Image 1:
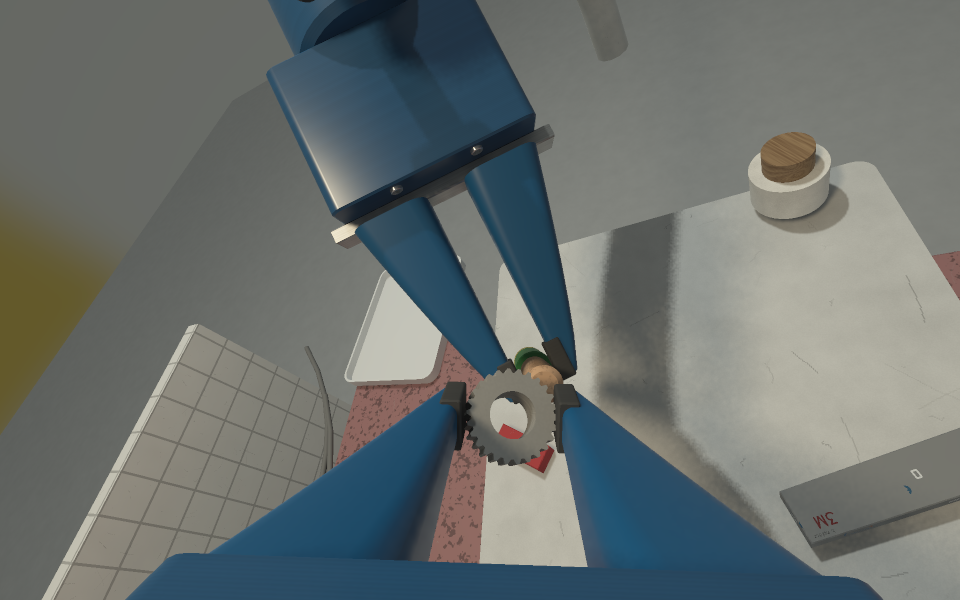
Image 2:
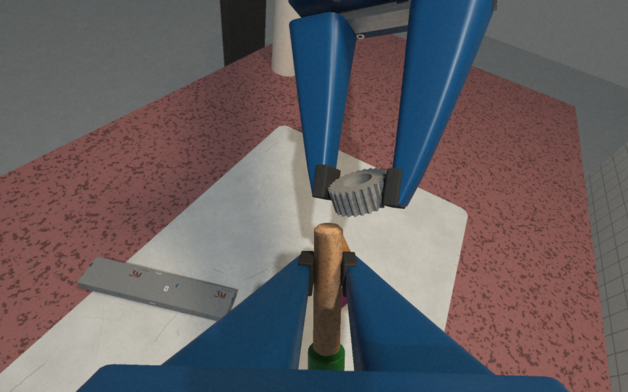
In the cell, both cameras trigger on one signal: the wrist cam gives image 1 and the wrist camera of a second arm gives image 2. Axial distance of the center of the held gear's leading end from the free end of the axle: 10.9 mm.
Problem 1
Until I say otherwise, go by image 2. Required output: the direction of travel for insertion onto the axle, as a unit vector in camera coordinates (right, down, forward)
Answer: [-0.01, 0.99, 0.17]

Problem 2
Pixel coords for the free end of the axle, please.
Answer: (328, 225)

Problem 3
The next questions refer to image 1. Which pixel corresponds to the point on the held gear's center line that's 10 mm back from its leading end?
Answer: (512, 415)

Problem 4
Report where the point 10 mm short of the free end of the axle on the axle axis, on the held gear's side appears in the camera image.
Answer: (546, 388)

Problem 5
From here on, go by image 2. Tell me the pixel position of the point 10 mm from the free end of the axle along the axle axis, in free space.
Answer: (328, 204)

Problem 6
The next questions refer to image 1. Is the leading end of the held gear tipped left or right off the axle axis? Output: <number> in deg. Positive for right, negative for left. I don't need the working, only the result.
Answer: -11

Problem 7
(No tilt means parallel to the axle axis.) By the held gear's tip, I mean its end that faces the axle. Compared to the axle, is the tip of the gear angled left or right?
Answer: Left.

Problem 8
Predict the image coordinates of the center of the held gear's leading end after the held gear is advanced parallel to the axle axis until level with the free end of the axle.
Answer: (506, 413)

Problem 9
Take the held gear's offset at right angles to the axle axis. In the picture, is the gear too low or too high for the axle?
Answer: It's too low in the picture.

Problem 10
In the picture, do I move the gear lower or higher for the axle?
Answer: Move it higher in the picture.

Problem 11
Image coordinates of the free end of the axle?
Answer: (544, 385)

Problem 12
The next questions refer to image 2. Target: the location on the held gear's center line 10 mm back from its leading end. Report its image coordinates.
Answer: (357, 183)

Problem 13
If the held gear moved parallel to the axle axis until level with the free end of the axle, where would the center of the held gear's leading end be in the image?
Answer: (362, 224)

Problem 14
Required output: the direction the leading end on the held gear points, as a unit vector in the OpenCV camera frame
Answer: [0.30, 0.89, 0.33]

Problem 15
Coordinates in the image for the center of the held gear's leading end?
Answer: (363, 202)

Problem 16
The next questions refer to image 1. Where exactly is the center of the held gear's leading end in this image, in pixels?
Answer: (506, 419)

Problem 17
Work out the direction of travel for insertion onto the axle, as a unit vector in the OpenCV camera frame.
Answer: [0.04, 0.08, 1.00]

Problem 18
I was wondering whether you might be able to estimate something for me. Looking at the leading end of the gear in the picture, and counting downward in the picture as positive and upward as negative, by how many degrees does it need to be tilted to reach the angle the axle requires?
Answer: -18°

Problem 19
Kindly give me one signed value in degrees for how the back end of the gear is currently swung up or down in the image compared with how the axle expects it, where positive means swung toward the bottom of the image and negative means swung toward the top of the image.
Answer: -18°

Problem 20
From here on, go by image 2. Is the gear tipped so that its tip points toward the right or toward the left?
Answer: Its tip points toward the right.
